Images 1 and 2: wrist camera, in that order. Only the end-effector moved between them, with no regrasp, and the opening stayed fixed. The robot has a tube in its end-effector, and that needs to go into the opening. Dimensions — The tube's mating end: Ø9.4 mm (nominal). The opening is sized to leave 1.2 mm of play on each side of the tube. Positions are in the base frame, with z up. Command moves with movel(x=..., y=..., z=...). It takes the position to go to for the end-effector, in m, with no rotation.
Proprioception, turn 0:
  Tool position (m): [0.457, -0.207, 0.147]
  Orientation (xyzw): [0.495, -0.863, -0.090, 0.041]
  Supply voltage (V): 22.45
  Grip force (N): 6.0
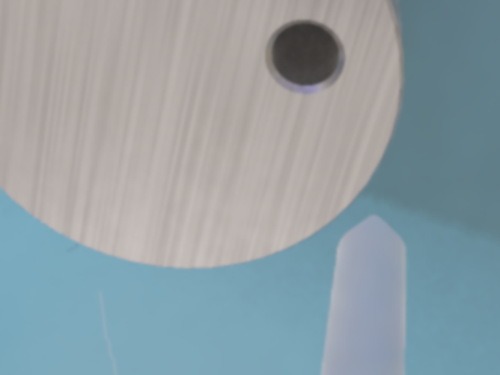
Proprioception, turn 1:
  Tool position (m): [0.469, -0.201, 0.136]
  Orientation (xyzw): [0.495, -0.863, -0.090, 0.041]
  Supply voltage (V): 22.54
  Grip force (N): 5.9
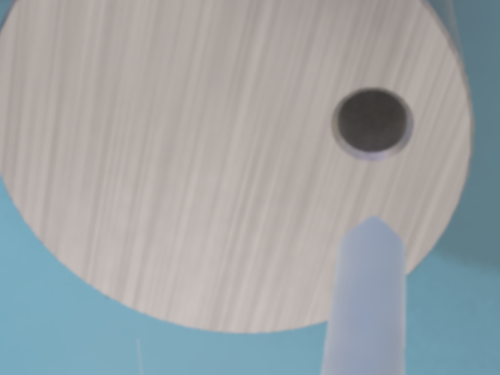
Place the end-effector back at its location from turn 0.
movel(x=0.457, y=-0.207, z=0.147)

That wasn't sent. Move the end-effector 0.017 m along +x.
movel(x=0.486, y=-0.201, z=0.136)

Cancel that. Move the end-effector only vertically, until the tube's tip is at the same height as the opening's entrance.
movel(x=0.469, y=-0.201, z=0.109)
